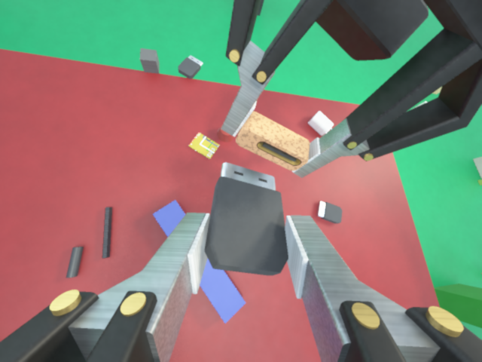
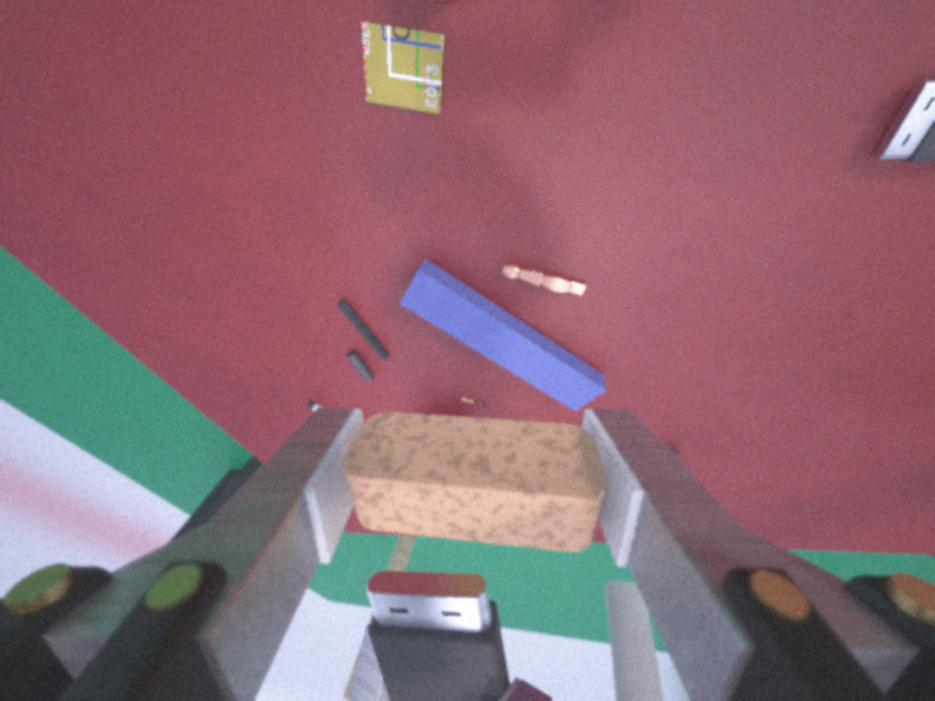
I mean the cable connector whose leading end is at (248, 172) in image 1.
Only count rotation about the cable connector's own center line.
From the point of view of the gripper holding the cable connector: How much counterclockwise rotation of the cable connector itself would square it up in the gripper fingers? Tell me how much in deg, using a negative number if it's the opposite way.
23
